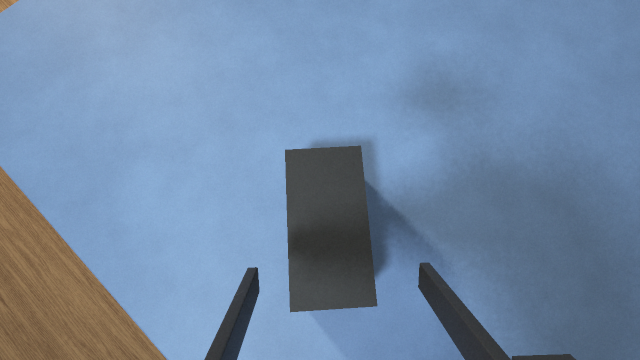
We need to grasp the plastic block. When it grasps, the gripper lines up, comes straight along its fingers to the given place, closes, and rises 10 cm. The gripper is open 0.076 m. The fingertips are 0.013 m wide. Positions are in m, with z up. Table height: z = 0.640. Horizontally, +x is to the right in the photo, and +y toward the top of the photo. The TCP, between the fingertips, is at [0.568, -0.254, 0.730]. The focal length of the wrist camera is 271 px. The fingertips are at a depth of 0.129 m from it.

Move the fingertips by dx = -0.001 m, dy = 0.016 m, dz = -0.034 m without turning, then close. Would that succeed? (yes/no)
no
